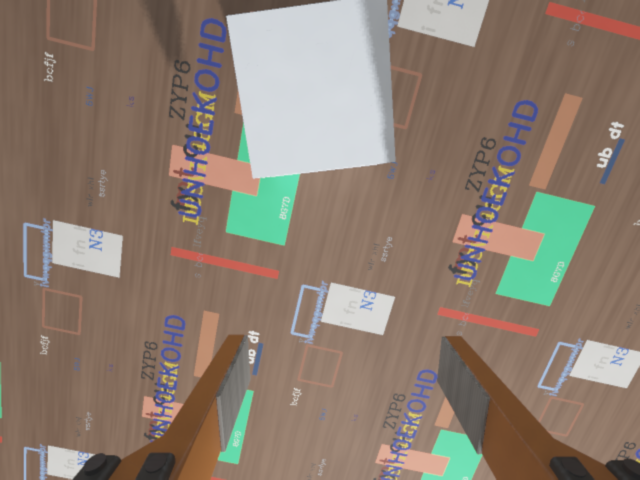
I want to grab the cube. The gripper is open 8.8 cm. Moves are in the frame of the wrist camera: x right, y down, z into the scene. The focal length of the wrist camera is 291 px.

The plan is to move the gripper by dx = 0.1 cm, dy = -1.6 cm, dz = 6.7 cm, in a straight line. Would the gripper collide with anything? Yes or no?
No
